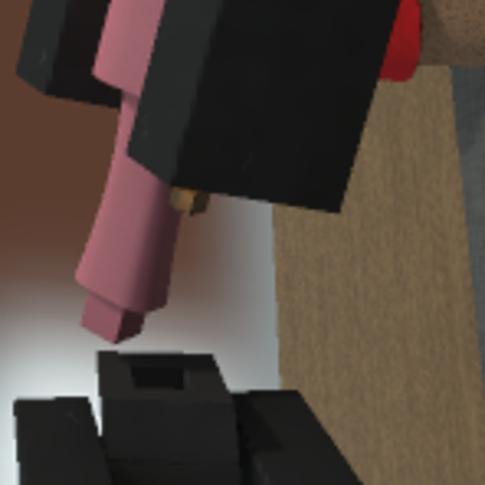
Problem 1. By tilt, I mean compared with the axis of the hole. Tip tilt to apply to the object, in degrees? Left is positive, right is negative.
-18°

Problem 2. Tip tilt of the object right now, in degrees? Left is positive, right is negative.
+18°

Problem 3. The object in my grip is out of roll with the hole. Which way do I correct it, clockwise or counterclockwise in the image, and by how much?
Counterclockwise, by 30°.

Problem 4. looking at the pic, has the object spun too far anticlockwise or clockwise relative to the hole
clockwise

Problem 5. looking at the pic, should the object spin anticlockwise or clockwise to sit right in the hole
anticlockwise

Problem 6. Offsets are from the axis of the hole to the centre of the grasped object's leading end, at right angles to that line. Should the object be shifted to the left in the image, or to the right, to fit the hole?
It should be shifted to the right.

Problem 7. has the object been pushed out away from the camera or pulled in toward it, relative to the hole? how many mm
pushed out away from the camera, 6.0 mm

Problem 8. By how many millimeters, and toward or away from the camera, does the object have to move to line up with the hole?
6.0 mm toward the camera.

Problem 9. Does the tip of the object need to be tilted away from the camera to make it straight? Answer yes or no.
no

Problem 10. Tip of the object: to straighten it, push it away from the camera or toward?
Toward

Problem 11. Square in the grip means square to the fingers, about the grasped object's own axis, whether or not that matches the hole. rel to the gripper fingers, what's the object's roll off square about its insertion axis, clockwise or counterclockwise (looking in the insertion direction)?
counterclockwise

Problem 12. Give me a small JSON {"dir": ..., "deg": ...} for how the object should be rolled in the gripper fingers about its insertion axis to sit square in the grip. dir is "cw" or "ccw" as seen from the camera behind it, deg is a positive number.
{"dir": "cw", "deg": 32}

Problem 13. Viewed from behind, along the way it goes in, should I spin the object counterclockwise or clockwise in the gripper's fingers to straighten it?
clockwise
